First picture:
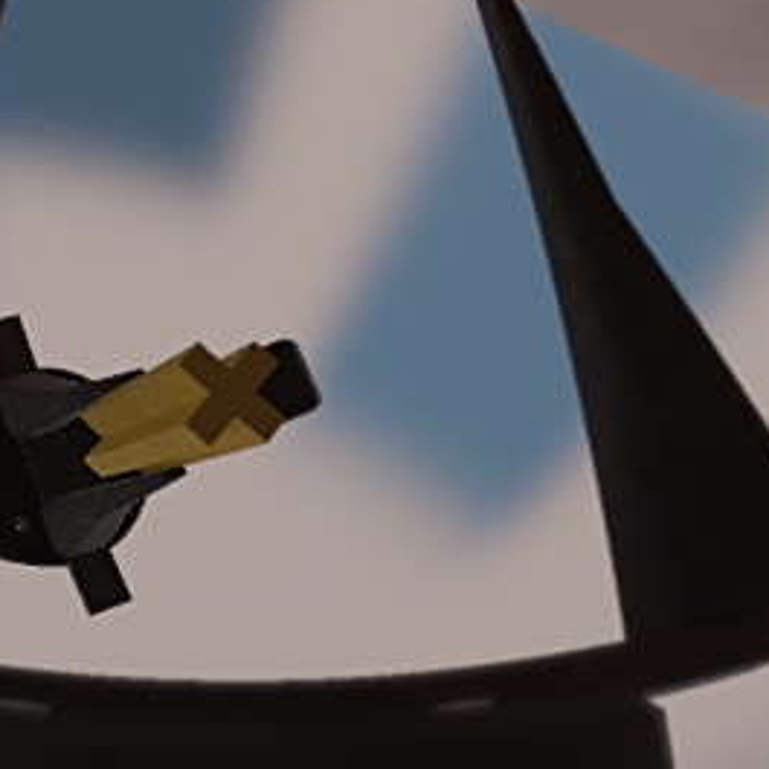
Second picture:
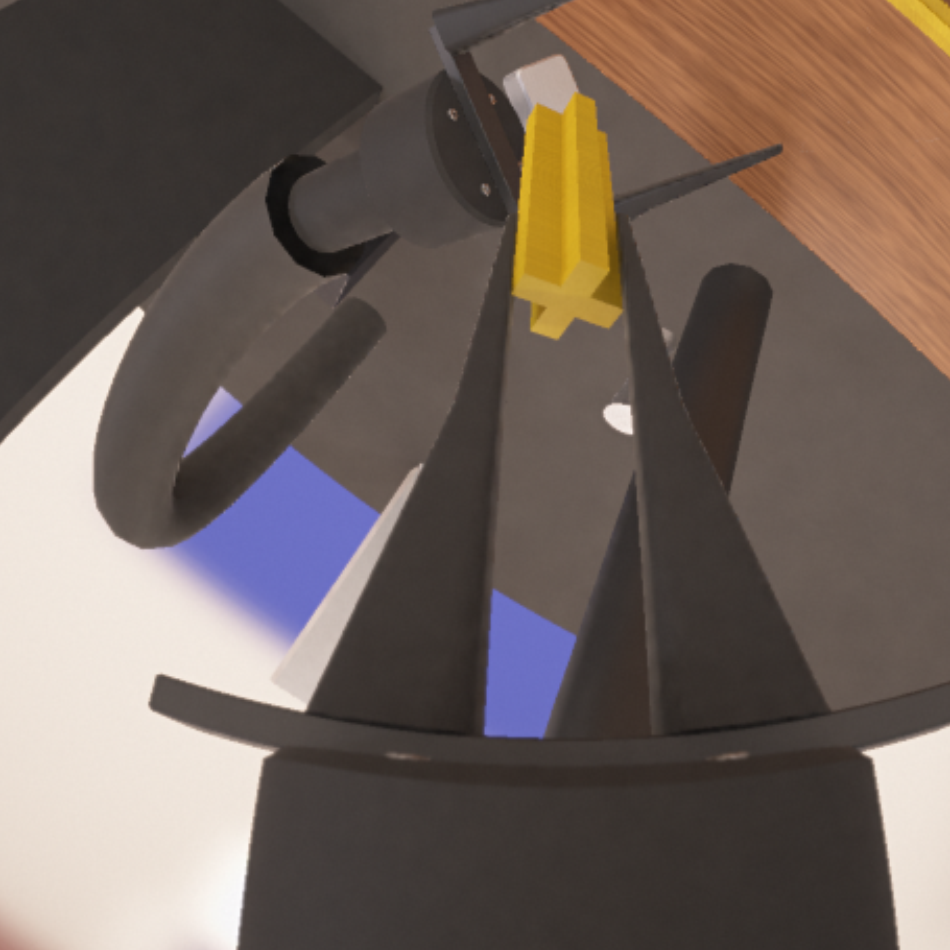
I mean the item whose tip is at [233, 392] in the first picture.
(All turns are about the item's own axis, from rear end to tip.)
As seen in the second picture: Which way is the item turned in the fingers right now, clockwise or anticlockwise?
clockwise

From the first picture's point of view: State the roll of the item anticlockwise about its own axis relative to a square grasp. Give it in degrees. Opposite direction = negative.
27

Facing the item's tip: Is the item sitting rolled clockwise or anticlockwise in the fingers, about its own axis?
anticlockwise

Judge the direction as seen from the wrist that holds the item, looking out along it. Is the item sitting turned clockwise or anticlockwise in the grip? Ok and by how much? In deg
27° clockwise
